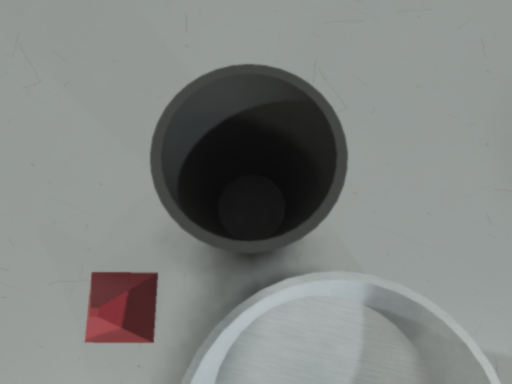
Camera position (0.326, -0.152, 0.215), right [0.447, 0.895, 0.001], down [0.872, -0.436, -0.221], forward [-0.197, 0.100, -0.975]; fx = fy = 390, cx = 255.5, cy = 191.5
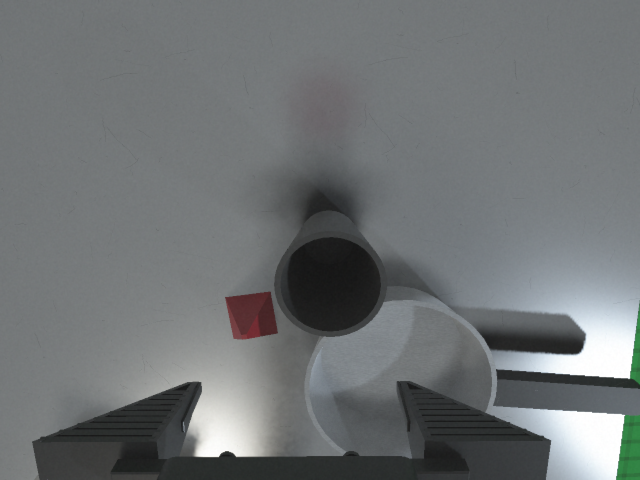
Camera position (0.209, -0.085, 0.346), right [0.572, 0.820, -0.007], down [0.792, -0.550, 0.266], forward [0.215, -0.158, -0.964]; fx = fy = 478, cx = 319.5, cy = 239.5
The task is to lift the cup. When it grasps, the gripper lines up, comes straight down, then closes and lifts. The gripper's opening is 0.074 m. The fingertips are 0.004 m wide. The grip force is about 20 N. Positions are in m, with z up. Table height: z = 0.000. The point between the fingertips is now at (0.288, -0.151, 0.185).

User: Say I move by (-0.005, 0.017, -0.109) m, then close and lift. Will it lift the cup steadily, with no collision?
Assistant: Yes.

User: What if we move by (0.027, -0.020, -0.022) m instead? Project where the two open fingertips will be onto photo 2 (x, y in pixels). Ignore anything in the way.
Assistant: (216, 425) and (382, 424)

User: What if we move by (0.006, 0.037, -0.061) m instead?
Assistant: (298, 287) and (448, 286)
